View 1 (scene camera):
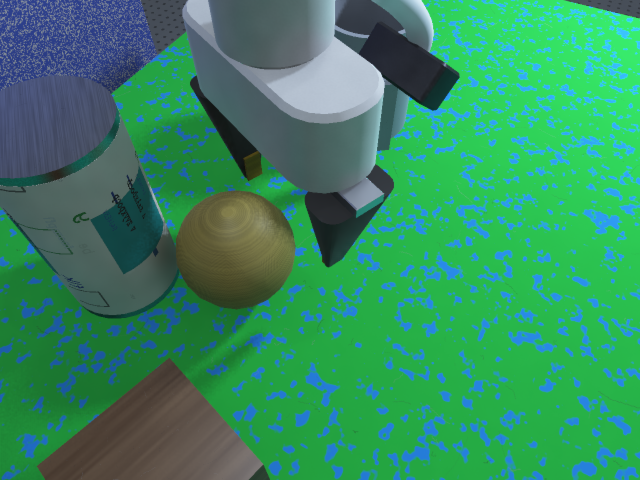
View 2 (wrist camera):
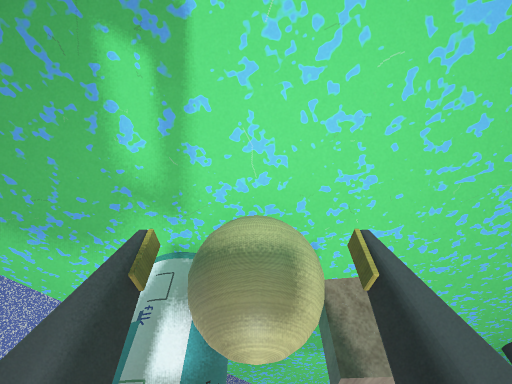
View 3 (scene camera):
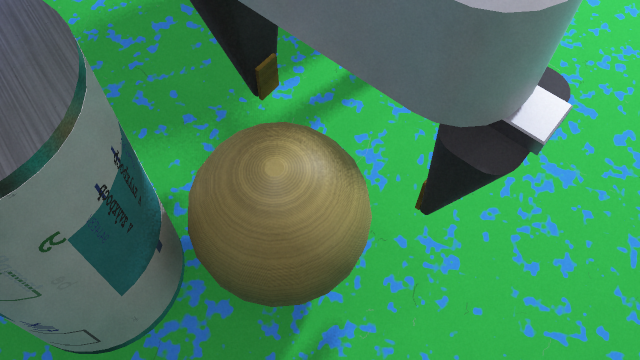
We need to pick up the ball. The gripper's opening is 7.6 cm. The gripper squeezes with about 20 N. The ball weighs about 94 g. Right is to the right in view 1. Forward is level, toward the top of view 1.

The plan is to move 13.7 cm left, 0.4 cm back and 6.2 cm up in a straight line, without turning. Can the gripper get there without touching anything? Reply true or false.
false
